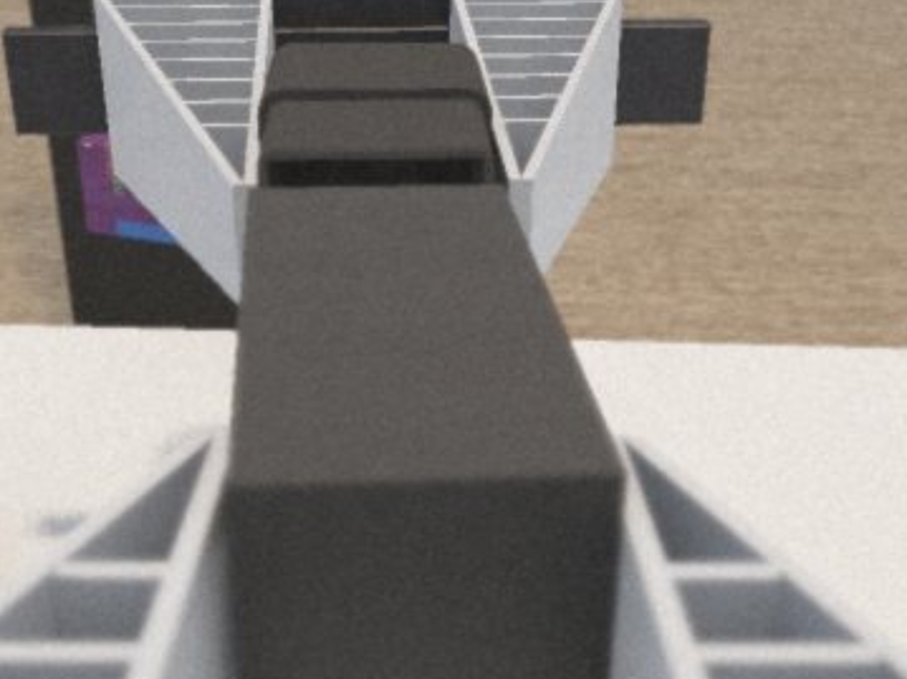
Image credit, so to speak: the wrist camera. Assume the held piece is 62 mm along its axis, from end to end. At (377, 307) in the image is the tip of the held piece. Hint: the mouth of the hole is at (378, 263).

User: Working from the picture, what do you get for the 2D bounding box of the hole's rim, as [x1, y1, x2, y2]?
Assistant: [266, 158, 484, 362]

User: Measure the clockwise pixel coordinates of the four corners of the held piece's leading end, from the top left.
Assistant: (247, 188), (502, 184), (495, 414), (261, 421)

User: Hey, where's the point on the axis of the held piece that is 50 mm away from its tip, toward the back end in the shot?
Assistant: (414, 554)

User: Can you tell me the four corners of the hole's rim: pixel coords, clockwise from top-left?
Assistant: (266, 160), (484, 158), (481, 359), (279, 362)

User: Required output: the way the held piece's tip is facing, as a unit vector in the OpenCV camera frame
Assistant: [-0.09, -0.51, 0.85]

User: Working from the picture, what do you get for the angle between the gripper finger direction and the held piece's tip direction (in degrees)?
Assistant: 5 deg

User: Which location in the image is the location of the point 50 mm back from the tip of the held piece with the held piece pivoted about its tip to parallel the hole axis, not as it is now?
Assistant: (380, 553)

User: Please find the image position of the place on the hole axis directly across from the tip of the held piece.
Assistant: (379, 360)

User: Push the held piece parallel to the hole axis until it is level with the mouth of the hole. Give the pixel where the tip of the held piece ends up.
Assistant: (376, 216)

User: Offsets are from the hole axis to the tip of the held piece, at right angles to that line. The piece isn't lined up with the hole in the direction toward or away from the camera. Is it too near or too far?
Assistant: Too near

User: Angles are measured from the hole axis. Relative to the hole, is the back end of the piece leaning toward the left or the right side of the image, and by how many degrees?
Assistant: Toward the right side, 3 degrees

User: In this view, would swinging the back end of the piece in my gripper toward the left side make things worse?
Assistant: No
